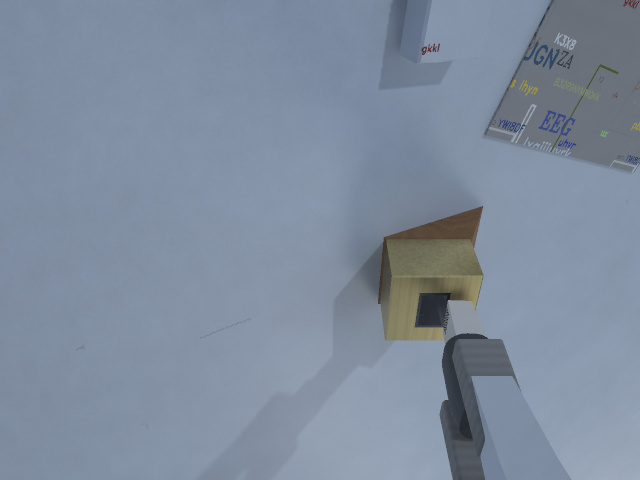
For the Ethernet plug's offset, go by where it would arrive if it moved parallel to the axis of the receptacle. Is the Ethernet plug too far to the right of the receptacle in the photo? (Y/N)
Y
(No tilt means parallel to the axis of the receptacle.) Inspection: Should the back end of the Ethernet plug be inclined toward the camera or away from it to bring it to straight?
The back end should be inclined 5° away from the camera.
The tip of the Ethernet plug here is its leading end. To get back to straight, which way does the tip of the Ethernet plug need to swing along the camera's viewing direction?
Toward the camera
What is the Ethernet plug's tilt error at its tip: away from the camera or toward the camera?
The tip is off by 5° away from the camera.
